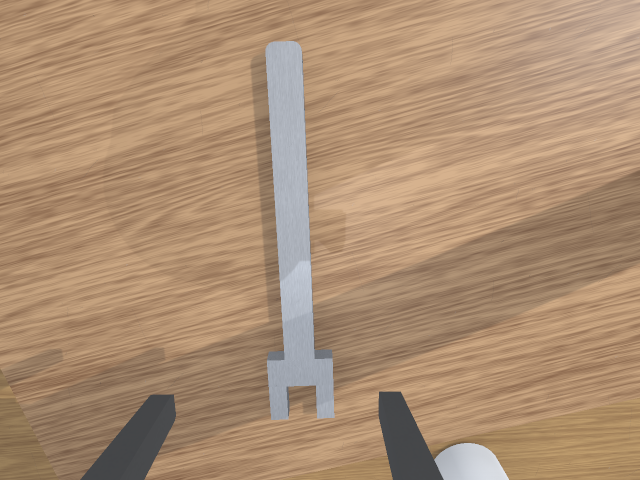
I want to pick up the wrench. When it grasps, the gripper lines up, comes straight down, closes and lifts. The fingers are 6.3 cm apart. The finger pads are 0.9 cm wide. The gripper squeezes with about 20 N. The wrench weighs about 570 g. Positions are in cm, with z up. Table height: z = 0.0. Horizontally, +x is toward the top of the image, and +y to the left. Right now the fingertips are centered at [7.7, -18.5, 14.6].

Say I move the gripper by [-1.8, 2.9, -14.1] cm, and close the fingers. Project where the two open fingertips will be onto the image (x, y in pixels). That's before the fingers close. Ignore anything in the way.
[211, 292] and [303, 291]

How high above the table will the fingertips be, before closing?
0.5 cm

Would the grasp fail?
Yes
